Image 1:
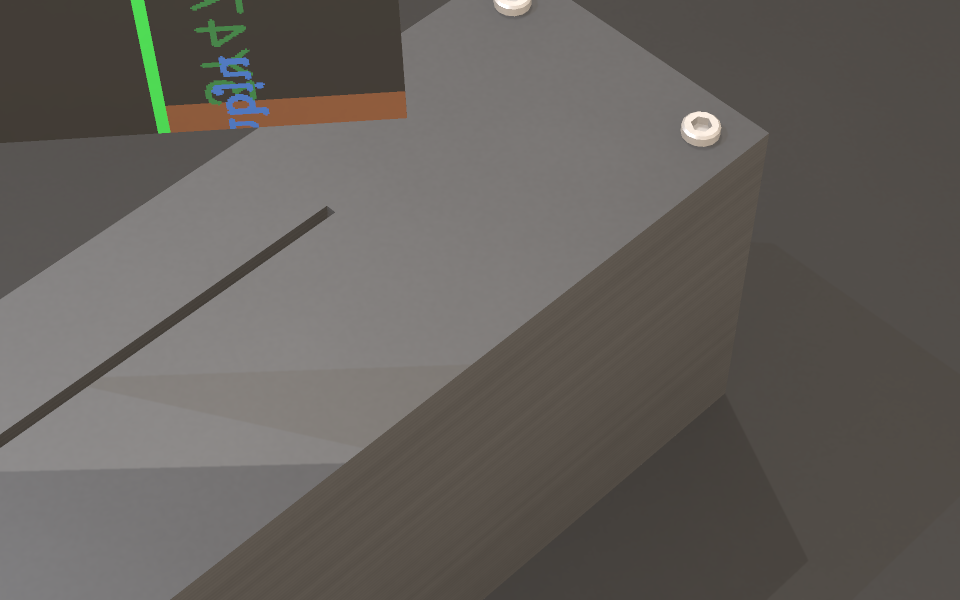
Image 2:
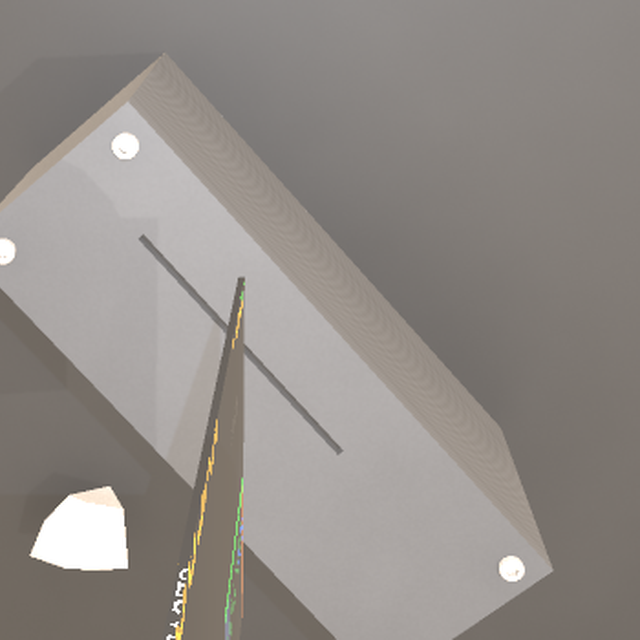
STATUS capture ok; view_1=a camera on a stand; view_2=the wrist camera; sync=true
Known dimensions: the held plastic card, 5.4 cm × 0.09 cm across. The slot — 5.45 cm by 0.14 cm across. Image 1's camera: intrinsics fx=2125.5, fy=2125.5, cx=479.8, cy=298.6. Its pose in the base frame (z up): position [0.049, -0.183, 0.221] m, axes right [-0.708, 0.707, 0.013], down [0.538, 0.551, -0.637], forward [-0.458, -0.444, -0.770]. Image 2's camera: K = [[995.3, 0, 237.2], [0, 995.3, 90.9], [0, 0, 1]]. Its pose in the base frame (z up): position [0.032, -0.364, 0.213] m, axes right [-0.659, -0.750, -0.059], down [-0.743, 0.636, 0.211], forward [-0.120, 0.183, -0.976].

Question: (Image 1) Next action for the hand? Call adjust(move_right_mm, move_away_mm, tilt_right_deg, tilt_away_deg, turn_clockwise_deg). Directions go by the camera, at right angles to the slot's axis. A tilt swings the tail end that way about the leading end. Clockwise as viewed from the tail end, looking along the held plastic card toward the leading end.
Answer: adjust(-1.7, -1.1, 2, 1, -41)
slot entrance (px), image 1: (136, 345)
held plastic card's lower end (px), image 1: (116, 133)
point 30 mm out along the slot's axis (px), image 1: (99, 144)
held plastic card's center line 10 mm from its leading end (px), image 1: (98, 57)
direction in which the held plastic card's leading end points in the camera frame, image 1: [0.02, 0.62, 0.78]
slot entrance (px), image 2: (242, 346)
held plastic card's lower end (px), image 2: (240, 448)
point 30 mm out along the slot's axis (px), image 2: (231, 439)
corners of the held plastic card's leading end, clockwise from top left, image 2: (238, 285), (244, 285), (242, 601), (236, 600)
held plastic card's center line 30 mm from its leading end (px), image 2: (222, 578)
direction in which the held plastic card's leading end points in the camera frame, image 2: [0.08, -0.17, 0.98]
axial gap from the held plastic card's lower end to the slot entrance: 29.9 mm
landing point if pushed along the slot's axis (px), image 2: (250, 354)
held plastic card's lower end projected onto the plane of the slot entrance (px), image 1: (150, 335)
